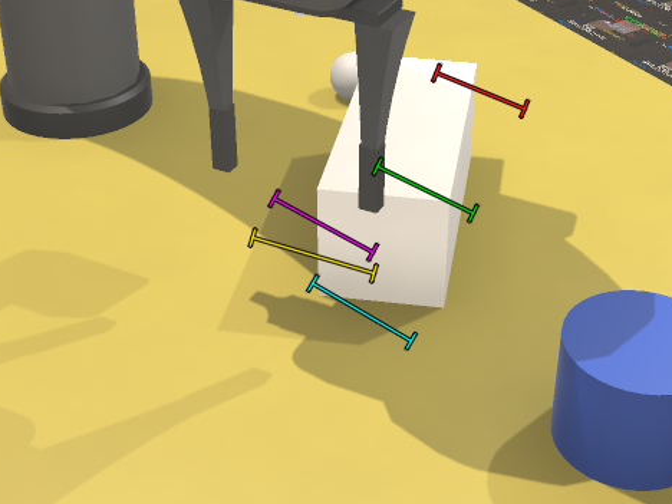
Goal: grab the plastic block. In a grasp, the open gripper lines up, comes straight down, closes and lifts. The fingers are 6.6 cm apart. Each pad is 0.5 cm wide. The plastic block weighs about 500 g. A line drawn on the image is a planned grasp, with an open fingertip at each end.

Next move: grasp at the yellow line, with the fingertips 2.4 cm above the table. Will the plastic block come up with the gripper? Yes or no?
No
